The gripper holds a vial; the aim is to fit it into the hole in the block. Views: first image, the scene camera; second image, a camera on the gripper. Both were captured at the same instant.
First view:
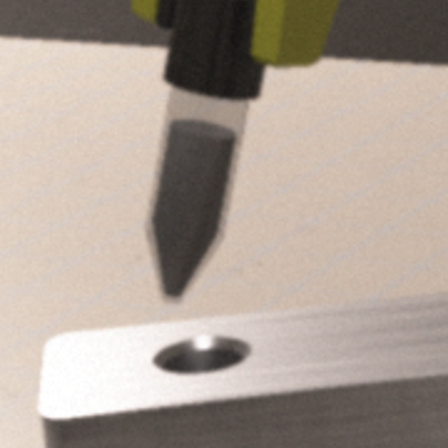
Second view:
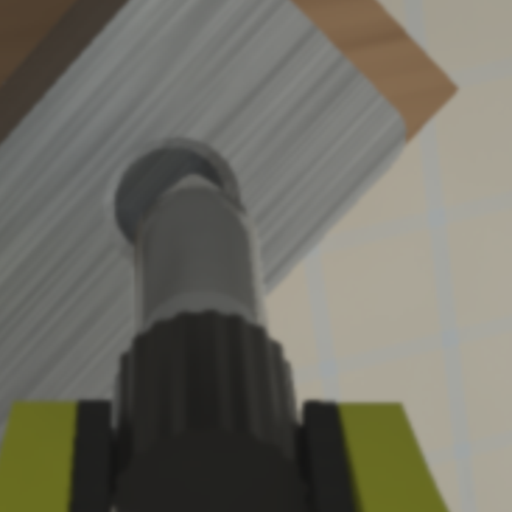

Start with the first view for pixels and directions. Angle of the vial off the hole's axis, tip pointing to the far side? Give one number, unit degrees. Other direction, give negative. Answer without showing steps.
-3

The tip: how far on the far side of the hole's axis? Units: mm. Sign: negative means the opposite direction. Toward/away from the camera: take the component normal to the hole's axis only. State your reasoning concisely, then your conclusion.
The first view: tip at [171, 300], hole at [201, 355]
The second view: tip at [193, 187], hole at [172, 206]
Let g be the gap along the axis, d the offset away from the first view's camera, and s the offset to the right in the first view
s ≈ -2.9 mm
In the first view it looks 6.9 mm out along the axis: 0.93 g + 0.36 d = 6.9
In the second view it looks -0.3 mm out along the axis: 0.32 g + 0.92 d + 0.22 s = -0.3
Solving: g = 8.4 mm, d = -2.6 mm
Answer: -2.6
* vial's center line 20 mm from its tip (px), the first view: [201, 142]
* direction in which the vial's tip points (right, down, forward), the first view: [-0.18, 0.96, 0.19]
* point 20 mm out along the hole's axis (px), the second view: [221, 276]
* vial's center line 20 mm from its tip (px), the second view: [200, 325]
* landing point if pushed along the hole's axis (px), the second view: [174, 163]
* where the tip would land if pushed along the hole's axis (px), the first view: [178, 365]

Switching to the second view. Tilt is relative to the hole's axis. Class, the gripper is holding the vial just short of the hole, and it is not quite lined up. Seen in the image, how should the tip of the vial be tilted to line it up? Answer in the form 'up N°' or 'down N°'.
down 14°

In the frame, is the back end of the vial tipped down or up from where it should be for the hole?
down
